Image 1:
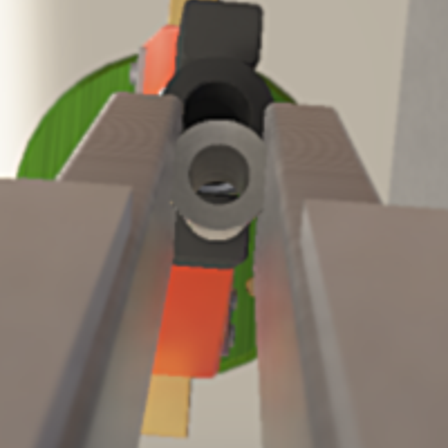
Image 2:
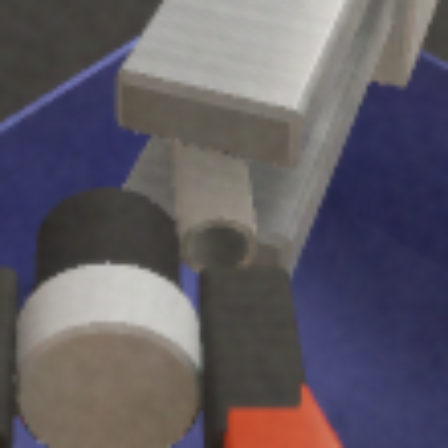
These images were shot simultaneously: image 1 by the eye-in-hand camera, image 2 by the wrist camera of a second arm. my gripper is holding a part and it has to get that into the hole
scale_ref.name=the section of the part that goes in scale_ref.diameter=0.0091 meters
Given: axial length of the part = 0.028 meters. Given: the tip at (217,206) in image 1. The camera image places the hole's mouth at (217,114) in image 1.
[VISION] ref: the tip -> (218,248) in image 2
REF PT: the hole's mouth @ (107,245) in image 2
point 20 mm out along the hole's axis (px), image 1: (231,83)
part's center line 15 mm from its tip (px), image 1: (218,190)
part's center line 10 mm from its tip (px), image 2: (212,189)
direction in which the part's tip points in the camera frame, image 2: [0.00, 0.55, -0.84]
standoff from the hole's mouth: 0 mm
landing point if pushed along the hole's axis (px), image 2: (218,250)
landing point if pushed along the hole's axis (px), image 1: (216,206)

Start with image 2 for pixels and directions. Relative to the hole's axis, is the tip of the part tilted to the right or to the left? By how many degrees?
right, 1°

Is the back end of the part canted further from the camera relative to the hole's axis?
no

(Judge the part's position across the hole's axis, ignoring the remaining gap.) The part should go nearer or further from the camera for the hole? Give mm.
Nearer, 2 mm.

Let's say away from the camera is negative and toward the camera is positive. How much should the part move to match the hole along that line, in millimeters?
+2 mm

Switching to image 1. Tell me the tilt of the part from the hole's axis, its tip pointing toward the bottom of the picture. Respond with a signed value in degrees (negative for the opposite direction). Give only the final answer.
1
